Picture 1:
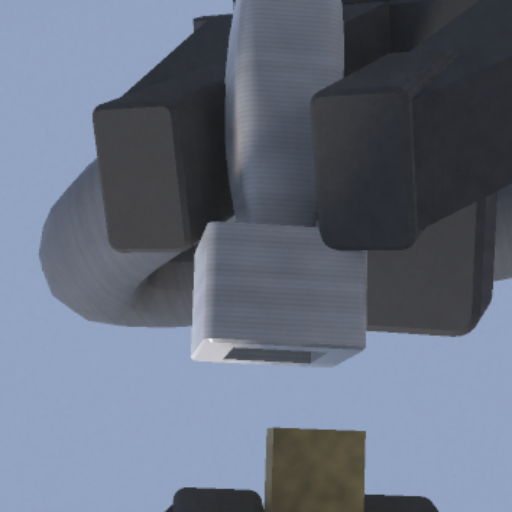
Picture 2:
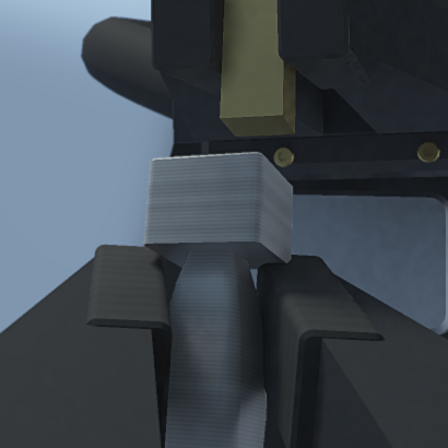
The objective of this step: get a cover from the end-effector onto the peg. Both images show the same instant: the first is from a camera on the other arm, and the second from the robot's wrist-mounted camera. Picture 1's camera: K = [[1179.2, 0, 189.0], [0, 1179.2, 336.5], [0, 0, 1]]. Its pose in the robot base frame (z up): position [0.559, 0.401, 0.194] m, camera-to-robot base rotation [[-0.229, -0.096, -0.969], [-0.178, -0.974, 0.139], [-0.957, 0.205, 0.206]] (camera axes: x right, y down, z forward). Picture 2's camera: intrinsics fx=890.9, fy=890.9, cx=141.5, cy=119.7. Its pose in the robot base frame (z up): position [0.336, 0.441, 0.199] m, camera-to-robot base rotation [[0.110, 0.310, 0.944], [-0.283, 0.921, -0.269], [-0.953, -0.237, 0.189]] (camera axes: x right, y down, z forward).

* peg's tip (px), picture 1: (314, 429)
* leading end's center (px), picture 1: (273, 355)
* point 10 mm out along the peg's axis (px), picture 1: (317, 322)
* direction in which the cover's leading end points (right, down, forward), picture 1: [-0.04, 0.99, -0.14]
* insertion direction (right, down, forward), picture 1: [-0.04, 1.00, -0.09]
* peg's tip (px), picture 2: (258, 126)
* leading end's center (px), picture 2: (223, 172)
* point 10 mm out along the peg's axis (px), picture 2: (256, 200)
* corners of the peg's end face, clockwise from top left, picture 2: (219, 118), (282, 115), (295, 134), (235, 136)
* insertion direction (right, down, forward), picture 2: [0.06, -0.95, 0.30]
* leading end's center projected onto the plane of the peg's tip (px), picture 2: (225, 121)
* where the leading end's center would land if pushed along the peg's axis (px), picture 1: (271, 428)
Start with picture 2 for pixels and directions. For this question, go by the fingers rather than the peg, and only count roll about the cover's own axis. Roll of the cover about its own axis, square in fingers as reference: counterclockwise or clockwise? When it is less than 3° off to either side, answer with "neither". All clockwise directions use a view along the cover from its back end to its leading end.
counterclockwise
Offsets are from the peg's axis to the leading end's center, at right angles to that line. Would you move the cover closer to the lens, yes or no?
No
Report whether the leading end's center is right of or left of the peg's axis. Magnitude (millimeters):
4.3 mm left
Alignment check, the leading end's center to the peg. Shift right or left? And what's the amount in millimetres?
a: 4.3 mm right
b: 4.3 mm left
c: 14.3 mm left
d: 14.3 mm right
a
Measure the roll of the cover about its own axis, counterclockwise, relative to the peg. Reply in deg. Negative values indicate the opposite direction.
4.4
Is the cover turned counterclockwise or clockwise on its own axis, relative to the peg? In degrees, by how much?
4.4° counterclockwise
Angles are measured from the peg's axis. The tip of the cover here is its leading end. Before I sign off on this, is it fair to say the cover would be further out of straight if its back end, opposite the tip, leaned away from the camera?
No
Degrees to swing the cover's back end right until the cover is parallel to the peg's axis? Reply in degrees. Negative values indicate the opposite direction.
0.7
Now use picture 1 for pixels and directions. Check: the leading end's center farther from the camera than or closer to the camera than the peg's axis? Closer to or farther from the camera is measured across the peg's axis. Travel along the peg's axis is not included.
farther
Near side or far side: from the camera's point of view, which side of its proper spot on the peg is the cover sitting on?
Far side
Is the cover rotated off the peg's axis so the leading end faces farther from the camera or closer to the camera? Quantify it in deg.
3.1° closer
